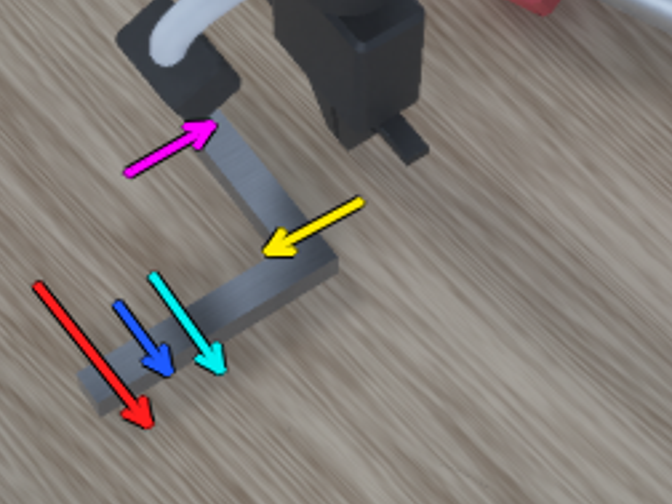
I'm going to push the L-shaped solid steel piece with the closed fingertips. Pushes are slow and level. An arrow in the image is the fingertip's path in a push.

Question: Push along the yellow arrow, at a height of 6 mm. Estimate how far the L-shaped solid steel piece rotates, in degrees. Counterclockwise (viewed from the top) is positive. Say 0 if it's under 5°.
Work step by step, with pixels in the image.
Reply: The push goes from (359, 202) to (268, 251).
In the image, it goes mostly left.
The center of mass is at (225, 269).
The push's line passes through the center of mass.
Pushing left, through the center of mass, slides it with almost no turn.
Answer: 0
